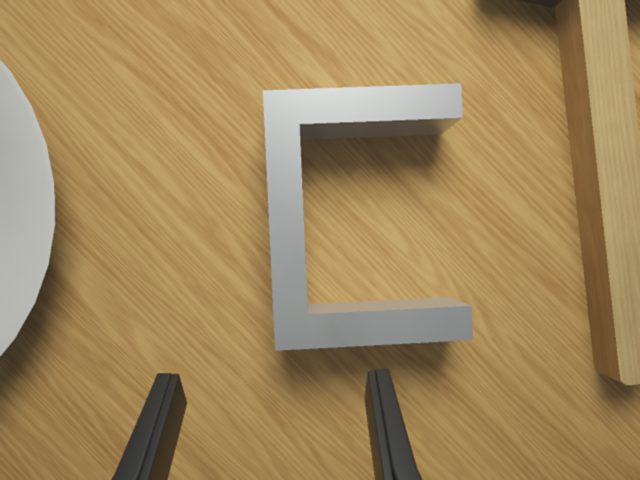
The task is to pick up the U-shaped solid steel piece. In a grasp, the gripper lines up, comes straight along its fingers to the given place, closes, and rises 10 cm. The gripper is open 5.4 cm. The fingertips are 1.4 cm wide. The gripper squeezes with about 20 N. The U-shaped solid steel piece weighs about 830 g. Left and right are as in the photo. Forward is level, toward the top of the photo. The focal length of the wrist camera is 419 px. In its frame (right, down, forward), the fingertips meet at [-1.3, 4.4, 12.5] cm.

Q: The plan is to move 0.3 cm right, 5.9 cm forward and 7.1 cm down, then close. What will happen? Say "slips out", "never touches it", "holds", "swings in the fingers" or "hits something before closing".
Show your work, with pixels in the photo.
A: Open fingertips: [234, 207] and [350, 206]
Their height above the table: 1.1 cm
Way in: clear.
The fingers overlap it by 2.6 cm from their tips.
Width at the pads: 1.4 cm
Once gripped, the pads press on it head-on.
Weight: about 830 g
Center of mass: [339, 219]
The pads can hold that.
Answer: holds
